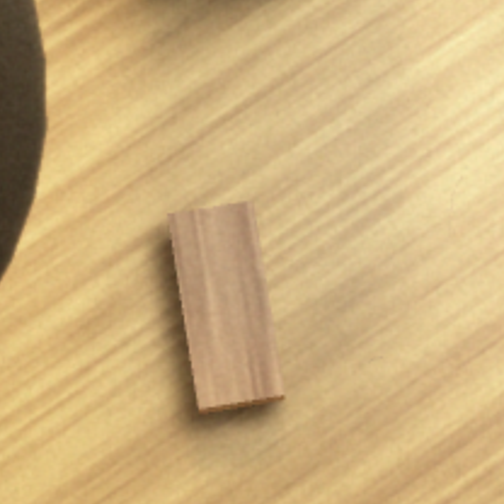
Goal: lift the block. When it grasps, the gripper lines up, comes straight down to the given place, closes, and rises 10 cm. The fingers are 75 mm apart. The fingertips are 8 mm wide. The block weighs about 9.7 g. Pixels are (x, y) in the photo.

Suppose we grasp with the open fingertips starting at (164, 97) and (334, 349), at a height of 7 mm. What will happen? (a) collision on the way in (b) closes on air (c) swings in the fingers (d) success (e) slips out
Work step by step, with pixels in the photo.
Way in: clear.
The fingers overlap it by 10 mm from their tips.
They meet a corner or a slope.
That's too steep for friction to hold.
Answer: e
